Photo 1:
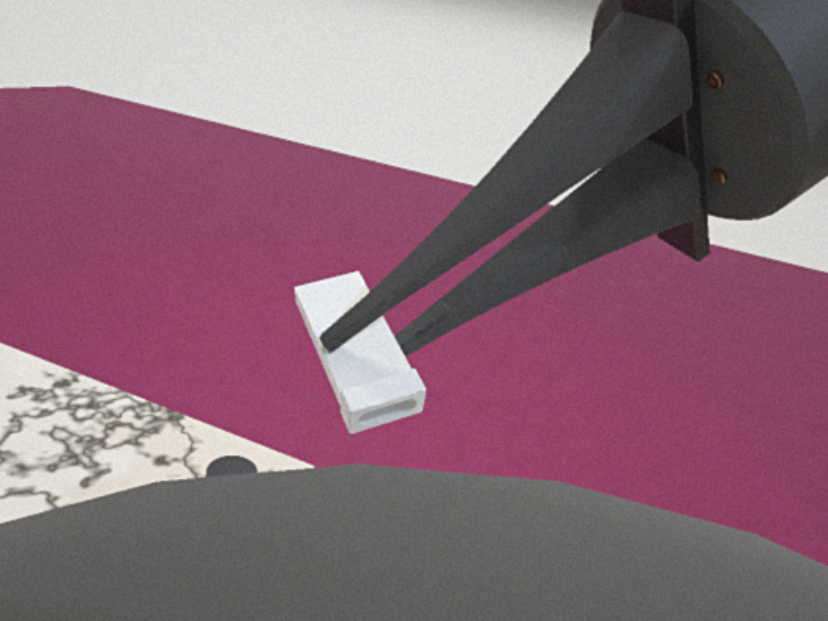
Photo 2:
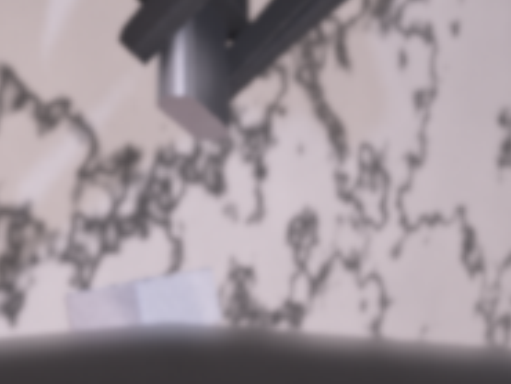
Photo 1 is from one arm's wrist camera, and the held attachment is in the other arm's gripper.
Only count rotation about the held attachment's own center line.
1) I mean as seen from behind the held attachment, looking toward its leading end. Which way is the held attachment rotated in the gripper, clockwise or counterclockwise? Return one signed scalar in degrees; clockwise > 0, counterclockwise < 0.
-27
